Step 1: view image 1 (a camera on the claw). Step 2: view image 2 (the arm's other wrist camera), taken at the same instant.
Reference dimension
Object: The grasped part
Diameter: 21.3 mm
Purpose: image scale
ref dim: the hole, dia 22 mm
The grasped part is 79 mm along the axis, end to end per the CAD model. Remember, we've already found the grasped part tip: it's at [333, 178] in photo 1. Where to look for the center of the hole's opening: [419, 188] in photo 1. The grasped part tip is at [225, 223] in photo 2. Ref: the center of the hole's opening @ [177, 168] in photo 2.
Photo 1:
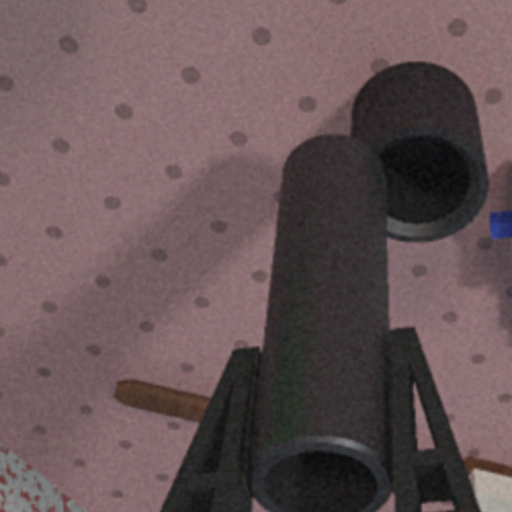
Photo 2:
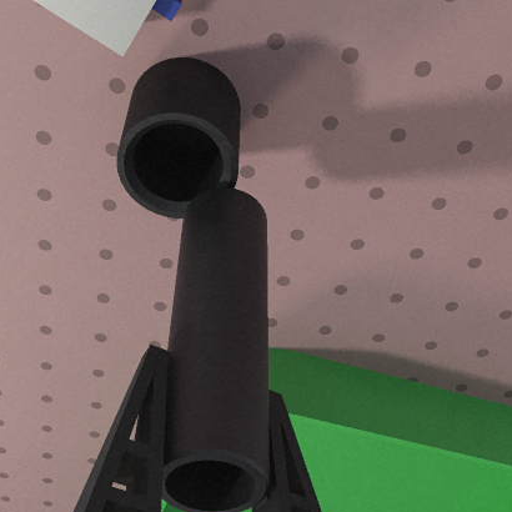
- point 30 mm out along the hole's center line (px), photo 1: [426, 280]
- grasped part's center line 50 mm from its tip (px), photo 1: [326, 348]
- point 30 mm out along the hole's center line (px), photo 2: [166, 246]
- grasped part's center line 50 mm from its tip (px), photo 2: [217, 369]
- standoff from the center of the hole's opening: 2.2 mm
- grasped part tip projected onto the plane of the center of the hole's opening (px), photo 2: [225, 218]
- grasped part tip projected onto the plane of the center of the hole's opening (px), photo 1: [334, 172]

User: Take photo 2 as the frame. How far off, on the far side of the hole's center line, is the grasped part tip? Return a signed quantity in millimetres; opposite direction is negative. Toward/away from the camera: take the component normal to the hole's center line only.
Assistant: 13.0

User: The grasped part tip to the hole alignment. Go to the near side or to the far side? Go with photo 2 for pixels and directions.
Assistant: near side
